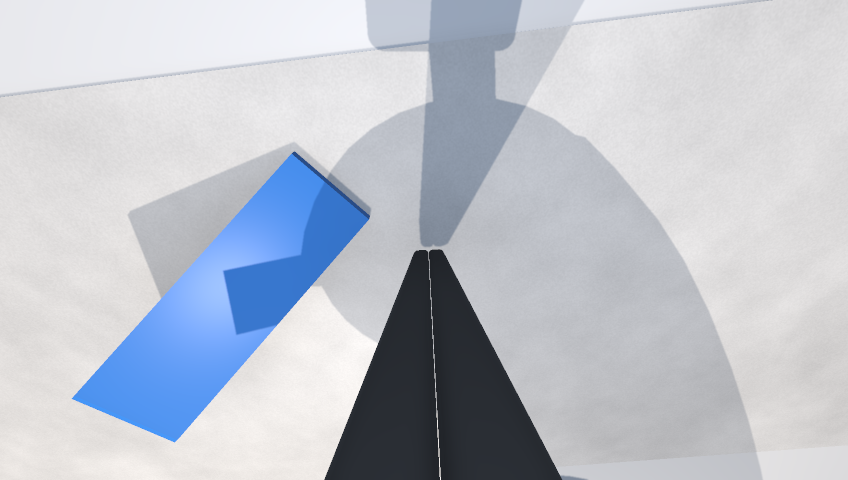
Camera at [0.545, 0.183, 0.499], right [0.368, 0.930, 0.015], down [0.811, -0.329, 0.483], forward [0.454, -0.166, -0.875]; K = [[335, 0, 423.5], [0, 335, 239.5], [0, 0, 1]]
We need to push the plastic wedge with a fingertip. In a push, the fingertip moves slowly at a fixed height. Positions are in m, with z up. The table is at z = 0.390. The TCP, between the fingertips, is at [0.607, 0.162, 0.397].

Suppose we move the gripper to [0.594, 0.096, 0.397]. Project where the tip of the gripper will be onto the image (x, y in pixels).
[251, 290]

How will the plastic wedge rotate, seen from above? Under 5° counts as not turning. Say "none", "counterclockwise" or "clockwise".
counterclockwise

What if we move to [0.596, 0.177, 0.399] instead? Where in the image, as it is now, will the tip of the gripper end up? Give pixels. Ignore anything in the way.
[460, 226]

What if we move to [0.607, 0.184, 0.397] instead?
[486, 241]
